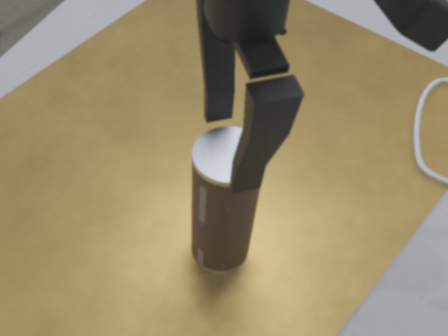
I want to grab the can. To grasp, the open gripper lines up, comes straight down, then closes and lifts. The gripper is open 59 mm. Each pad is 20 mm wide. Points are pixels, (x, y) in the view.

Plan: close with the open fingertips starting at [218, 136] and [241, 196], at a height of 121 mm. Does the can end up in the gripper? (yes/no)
yes
